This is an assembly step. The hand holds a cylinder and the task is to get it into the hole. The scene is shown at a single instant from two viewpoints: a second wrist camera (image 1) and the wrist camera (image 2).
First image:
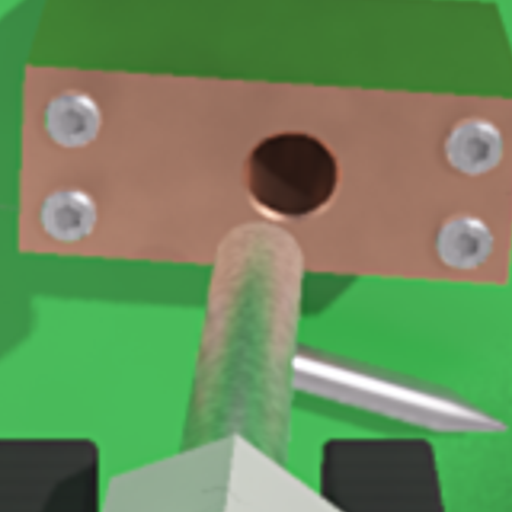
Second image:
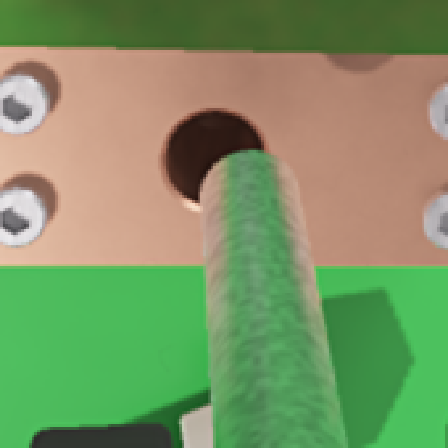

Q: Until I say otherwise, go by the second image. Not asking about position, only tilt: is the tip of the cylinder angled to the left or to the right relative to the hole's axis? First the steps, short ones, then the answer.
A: Tip at x=249, y=192
30 mm back along its center line: x=273, y=386
If it were straight, that would be at x=250, y=351
The difference has a component of 24.3 px to the right
At about 13.8 px/mm, that's 24.3 / 13.8 = 1.8 mm
Its back end leans asin(1.8 / 30) = 3° that way, so its tip points to the left
So: left
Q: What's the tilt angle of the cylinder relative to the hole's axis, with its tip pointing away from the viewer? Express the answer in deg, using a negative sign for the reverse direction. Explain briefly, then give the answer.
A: If it were straight, the cylinder would be seen about 22° from end-on
It's seen about 27° from end-on
Its back end leans 27 - 22 = 5° away from the viewer, so its tip points toward the viewer
So: -5
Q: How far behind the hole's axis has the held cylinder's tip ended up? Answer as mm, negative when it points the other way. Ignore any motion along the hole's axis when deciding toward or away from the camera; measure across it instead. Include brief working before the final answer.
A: The second image: tip at x=249, y=192, hole at x=215, y=161
The first image: tip at x=259, y=260, hole at x=291, y=176
Let g be the gap along the axis, d the offset away from the second image's camera, and s the offset to the right in the second image
s ≈ 3.4 mm
In the second image it looks 2.7 mm out along the axis: 0.35 g + 0.93 d - 0.03 s = 2.7
In the first image it looks 8.4 mm out along the axis: 0.46 g - 0.89 d - 0.08 s = 8.4
Solving: g = 14.3 mm, d = -2.4 mm
So: -2.4
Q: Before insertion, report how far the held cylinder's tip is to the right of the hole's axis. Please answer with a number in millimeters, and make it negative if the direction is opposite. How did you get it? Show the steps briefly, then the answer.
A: Tip at x=249, y=192, hole at x=215, y=161
Gap along the axis ≈ 14.3 mm
Pushed straight in, it lands at x=249, y=138
Its miss has a component of 33.7 px to the right
Scale that way ≈ 9.89 px/mm
Offset = 33.7 / 9.89 = 3.4 mm
So: 3.4
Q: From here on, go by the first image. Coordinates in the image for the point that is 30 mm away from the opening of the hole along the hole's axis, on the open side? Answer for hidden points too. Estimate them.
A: x=296, y=324
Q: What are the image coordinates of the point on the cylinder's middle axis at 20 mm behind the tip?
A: x=247, y=350
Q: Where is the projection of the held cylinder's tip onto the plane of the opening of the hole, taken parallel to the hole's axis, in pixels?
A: x=259, y=194
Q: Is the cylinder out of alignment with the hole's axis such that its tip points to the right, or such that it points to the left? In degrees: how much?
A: right, 3°
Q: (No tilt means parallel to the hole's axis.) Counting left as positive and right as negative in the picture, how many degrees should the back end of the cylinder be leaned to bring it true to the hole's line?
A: -3°
